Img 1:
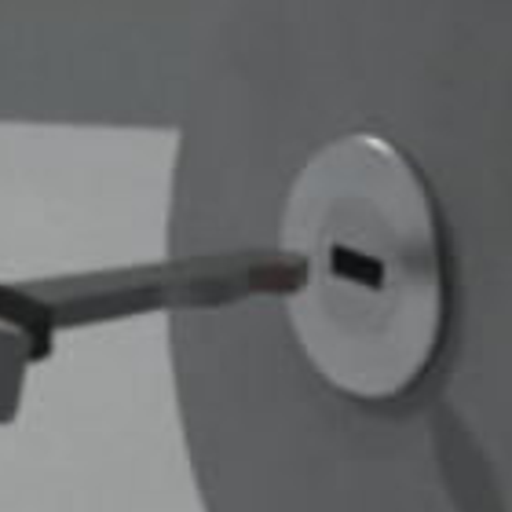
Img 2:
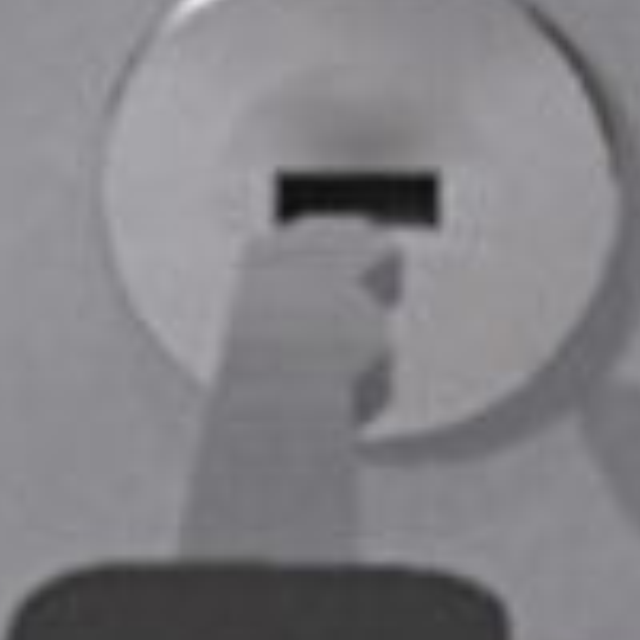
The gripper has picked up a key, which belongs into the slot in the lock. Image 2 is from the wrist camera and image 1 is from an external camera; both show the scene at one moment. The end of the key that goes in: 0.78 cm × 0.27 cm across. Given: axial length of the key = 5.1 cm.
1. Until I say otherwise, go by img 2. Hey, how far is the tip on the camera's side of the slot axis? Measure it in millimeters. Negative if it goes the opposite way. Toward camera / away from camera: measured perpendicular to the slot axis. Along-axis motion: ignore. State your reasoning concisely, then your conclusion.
Img 2: tip at (335, 244), slot at (356, 198)
Img 1: tip at (301, 267), slot at (357, 266)
Let g be the gap along the axis, d the offset away from img 2's camera, and s the offset to the right in img 2
s ≈ -0.6 mm
In img 2 it looks 2.2 mm out along the axis: 0.38 g + 0.92 d = 2.2
In img 1 it looks 5.2 mm out along the axis: 0.79 g + 0.28 d - 0.54 s = 5.2
Solving: g = 6.2 mm, d = -0.2 mm
Answer: +0.2
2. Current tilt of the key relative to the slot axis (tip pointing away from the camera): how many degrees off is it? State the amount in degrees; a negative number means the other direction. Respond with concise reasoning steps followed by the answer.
If it were straight, the key would be seen about 23° from end-on
It's seen about 26° from end-on
Its tail end leans 26 - 23 = 3° further from the camera, so its tip points nearer to the camera
Answer: -3
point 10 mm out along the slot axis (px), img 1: (272, 275)
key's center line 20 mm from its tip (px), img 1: (125, 294)
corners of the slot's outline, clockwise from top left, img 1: (332, 242), (384, 261), (382, 292), (330, 272)
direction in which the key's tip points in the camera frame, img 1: [0.83, -0.10, 0.54]
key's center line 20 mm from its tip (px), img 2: (298, 455)
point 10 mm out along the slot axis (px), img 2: (342, 283)
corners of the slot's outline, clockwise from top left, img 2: (271, 167), (440, 168), (441, 228), (272, 227)
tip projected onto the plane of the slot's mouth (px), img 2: (344, 192)
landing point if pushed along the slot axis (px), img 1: (353, 262)
